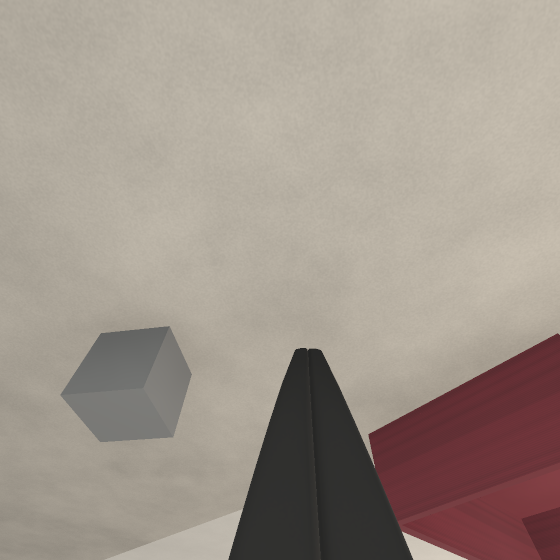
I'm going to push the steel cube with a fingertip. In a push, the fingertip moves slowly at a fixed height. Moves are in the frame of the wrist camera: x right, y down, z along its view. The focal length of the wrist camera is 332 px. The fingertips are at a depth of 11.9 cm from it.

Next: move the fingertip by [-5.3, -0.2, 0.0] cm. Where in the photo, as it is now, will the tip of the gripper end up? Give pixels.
[159, 351]

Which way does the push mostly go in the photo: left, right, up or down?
left

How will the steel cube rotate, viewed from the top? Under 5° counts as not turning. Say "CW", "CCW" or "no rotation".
CCW

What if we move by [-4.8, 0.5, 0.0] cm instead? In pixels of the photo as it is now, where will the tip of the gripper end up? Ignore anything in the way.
[174, 371]

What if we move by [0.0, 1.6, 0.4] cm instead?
[306, 397]

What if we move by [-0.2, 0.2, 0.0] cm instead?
[301, 362]

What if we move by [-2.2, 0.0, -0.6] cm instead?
[244, 360]
